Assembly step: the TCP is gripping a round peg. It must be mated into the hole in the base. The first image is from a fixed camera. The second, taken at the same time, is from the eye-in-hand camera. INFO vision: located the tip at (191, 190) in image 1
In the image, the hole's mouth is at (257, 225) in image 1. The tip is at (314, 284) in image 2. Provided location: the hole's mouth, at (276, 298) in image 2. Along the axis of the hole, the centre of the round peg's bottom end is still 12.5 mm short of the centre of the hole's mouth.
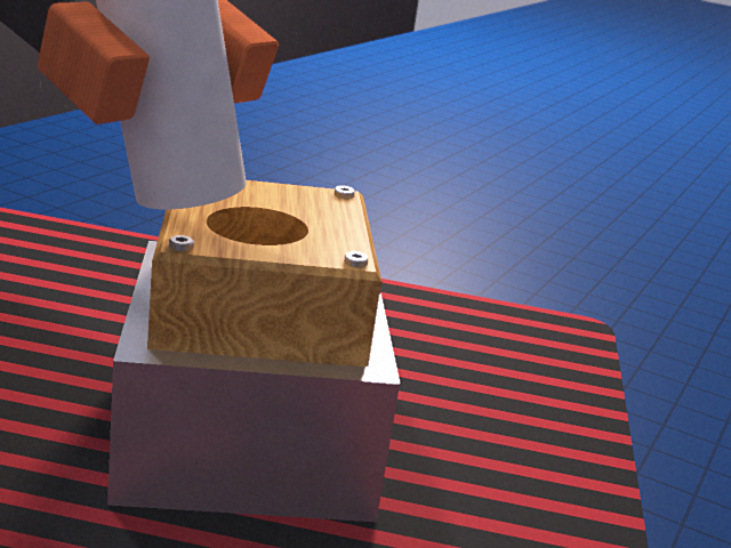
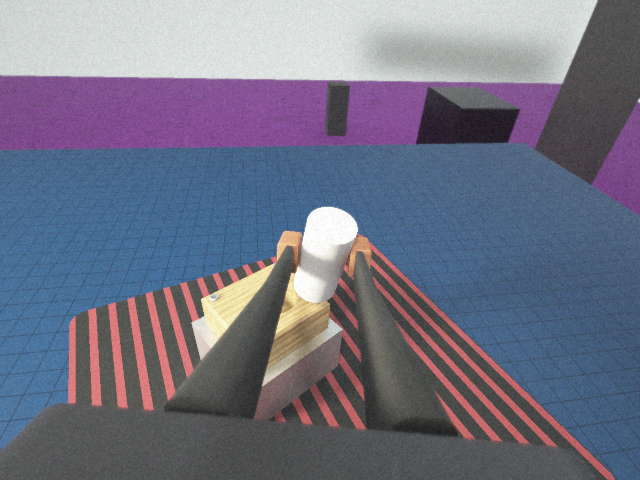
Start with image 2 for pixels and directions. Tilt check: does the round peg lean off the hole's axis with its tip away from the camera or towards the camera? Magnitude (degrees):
away, 12°
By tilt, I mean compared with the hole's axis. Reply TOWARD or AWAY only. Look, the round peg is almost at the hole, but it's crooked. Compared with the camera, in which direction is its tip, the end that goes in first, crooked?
AWAY
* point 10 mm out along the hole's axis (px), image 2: (275, 285)
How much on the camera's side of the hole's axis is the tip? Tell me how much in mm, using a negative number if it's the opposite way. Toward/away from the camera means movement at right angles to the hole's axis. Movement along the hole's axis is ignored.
1.7
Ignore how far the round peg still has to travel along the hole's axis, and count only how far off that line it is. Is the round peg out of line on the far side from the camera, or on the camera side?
On the camera side, 1.7 mm.
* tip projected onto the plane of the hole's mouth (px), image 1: (187, 245)
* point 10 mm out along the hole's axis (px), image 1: (261, 184)
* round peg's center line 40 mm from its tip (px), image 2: (329, 235)
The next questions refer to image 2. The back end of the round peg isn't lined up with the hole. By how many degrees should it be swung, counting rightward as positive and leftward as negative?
-7°
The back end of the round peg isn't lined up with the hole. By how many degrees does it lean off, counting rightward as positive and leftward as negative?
+7°
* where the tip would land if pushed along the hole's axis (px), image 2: (313, 300)
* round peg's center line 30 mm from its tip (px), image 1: (165, 47)
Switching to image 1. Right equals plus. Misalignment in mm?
-15.0 mm
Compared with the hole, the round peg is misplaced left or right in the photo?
Left
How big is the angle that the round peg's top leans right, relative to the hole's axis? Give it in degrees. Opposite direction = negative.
-14
